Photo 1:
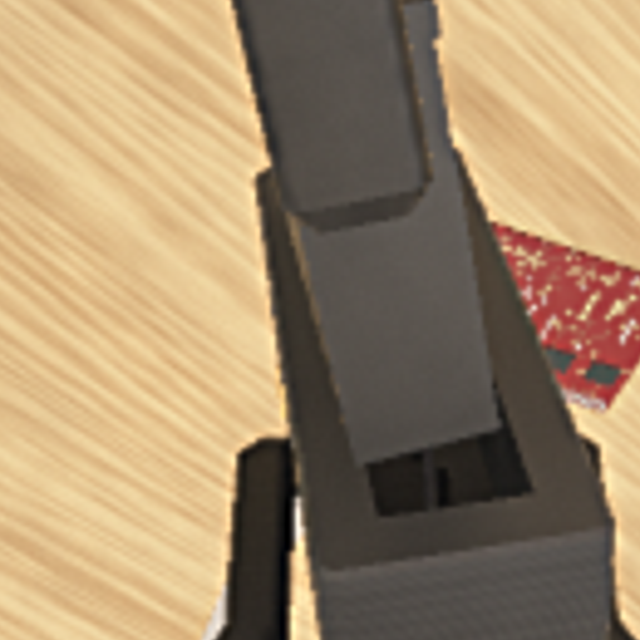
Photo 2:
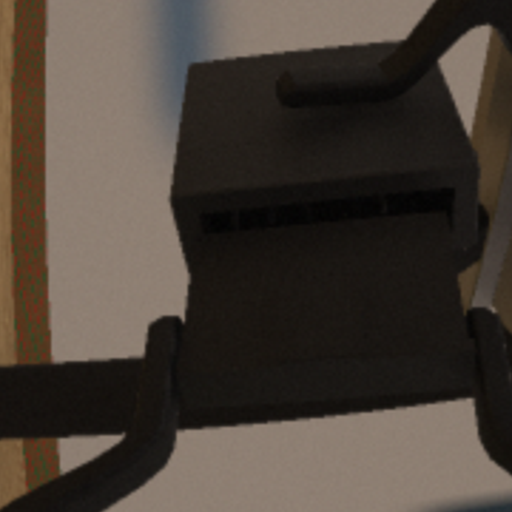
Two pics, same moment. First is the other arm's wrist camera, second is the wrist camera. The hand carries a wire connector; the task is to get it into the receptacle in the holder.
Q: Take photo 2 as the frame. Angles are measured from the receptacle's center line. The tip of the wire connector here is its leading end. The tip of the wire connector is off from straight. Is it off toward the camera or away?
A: toward
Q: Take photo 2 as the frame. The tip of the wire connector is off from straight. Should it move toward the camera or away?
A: away
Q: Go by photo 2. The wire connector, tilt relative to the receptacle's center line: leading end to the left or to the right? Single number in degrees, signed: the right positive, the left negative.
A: 3
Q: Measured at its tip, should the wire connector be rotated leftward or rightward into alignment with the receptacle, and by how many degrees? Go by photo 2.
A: Leftward, 3°
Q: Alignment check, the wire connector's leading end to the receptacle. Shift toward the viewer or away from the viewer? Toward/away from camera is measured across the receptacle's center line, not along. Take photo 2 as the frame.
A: toward
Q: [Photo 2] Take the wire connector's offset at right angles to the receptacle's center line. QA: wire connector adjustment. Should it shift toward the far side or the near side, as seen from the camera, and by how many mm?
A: Near side, 1.9 mm
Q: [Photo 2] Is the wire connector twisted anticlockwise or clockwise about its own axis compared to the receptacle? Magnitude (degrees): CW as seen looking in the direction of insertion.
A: anticlockwise, 2°
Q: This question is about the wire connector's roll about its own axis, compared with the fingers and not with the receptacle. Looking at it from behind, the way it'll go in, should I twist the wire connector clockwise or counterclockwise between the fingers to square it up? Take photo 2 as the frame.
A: clockwise
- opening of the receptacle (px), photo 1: (401, 313)
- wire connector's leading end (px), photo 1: (369, 285)
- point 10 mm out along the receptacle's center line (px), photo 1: (392, 186)
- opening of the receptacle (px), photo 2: (329, 223)
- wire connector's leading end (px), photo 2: (322, 240)
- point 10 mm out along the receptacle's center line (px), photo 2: (334, 266)
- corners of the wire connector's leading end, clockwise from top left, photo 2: (194, 233), (446, 209), (446, 247), (206, 269)
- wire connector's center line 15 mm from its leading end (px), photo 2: (324, 316)
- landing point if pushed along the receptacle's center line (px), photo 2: (321, 233)
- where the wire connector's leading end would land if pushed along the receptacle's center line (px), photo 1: (371, 306)
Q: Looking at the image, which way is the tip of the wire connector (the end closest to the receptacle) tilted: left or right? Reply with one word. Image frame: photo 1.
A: right
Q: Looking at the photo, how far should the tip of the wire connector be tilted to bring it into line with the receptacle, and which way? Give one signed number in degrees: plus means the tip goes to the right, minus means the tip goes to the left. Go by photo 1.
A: -6°
